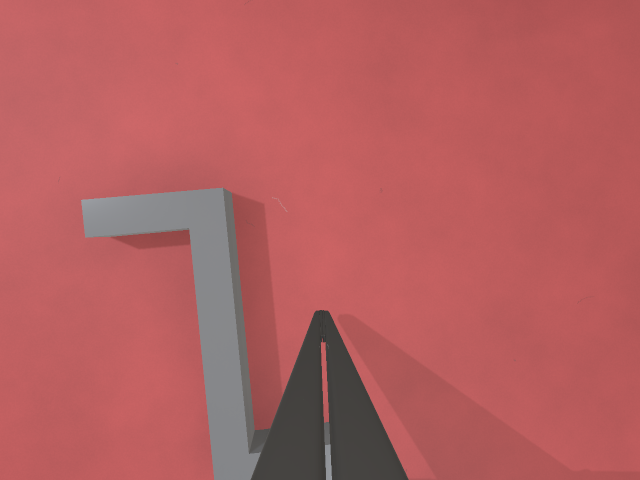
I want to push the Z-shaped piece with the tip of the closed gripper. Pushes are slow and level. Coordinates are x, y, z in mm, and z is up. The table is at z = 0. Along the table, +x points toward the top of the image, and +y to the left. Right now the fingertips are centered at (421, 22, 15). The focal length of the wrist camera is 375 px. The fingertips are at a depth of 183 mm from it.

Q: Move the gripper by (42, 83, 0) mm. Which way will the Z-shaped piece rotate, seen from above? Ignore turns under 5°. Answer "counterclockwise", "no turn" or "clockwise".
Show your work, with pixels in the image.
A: The push goes from (321, 313) to (148, 226).
In the image, it goes mostly left.
The center of mass is at (224, 335).
The push's line passes above the center of mass.
Pushing left, above the center of mass, turns it counterclockwise.
Answer: counterclockwise
